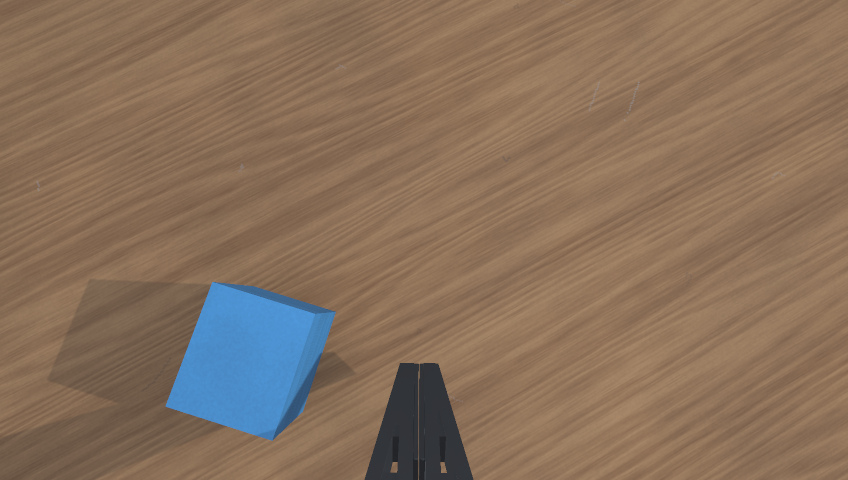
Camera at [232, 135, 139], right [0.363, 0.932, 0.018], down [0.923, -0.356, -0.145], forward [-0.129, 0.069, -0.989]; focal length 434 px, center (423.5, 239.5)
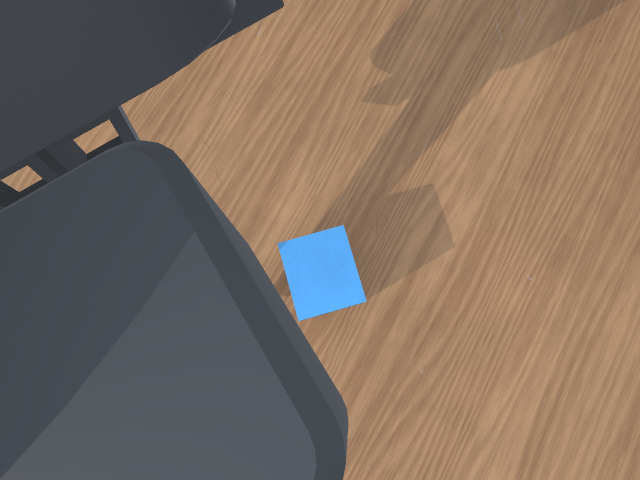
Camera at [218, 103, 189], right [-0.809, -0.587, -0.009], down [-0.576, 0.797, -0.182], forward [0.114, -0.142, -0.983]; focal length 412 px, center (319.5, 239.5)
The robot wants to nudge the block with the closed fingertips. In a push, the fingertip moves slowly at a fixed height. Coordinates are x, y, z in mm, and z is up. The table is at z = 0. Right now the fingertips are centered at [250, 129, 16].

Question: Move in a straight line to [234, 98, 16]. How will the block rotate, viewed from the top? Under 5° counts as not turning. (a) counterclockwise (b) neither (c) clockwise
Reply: b

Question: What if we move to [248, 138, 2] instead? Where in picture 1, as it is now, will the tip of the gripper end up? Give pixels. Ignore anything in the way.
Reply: [443, 348]
